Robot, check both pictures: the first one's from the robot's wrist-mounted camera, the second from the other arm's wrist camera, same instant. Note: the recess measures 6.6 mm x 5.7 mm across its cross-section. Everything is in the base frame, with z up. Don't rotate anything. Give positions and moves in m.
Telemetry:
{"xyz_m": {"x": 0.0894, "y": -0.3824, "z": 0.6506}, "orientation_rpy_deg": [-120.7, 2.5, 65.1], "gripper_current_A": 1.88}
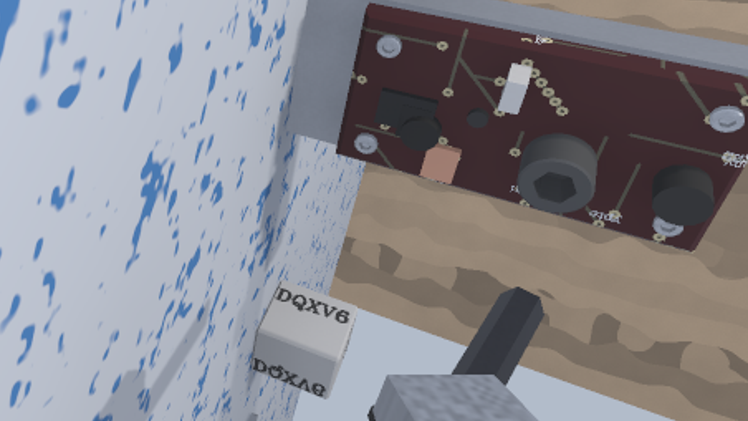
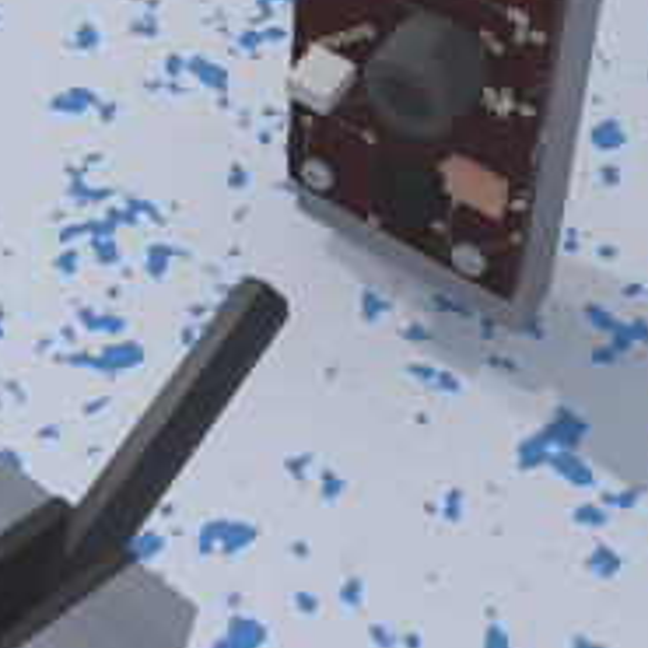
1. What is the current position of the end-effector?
{"x": 0.0894, "y": -0.3824, "z": 0.6506}
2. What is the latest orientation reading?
[-120.7, 2.5, 65.1]
